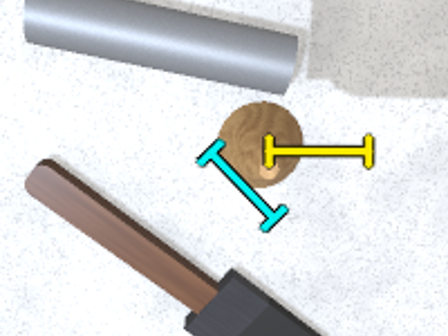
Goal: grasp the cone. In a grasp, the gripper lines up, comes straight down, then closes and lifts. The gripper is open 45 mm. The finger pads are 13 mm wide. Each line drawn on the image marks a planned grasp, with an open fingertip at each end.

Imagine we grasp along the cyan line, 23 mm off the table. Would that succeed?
No
